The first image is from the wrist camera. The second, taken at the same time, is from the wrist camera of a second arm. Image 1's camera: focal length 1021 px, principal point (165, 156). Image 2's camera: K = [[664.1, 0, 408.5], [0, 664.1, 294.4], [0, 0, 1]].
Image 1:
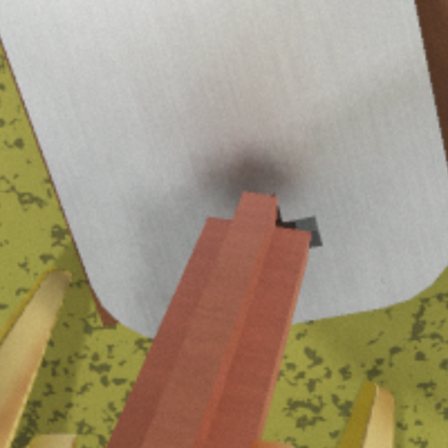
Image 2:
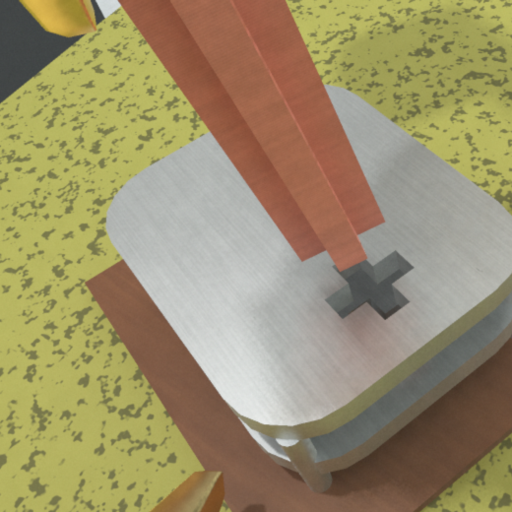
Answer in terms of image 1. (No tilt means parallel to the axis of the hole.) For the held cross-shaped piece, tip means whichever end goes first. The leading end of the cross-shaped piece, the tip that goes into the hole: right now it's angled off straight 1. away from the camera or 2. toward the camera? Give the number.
2
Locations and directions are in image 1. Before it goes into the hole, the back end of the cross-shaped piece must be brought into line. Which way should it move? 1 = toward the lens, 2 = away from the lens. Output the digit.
1
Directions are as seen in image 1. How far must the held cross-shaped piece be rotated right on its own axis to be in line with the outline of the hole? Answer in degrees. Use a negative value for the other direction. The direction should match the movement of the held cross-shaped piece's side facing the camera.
-18
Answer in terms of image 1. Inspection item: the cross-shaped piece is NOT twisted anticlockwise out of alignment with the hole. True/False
True
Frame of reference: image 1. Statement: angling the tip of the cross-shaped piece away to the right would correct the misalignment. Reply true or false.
false
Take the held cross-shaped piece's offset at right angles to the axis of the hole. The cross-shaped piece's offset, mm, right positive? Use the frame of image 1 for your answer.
-2.0 mm
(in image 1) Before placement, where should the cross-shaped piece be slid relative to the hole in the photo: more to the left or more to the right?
It should be slid more to the right.
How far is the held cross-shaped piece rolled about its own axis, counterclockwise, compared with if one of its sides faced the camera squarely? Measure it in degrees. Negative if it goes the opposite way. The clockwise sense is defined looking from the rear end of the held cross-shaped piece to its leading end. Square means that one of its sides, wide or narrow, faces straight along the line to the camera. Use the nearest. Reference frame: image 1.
13
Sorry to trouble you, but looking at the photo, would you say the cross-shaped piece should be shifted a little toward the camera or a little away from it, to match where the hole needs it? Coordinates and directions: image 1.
away
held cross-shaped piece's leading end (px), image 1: (258, 236)
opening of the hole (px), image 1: (270, 240)
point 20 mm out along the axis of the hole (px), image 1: (267, 303)
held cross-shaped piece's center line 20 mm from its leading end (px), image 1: (233, 308)
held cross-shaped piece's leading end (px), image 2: (339, 232)
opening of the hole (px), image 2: (369, 283)
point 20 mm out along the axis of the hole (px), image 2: (350, 211)
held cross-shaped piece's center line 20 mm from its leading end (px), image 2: (299, 161)
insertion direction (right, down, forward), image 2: [0.11, 0.57, 0.81]
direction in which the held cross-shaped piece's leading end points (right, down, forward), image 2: [0.23, 0.47, 0.85]
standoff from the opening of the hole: 0.97 cm
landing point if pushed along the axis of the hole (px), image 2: (349, 265)
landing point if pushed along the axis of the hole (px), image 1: (260, 209)
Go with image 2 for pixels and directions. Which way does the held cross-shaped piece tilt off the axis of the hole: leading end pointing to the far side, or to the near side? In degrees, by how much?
far side, 4 deg
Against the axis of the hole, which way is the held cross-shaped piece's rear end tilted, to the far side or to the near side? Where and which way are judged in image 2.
near side
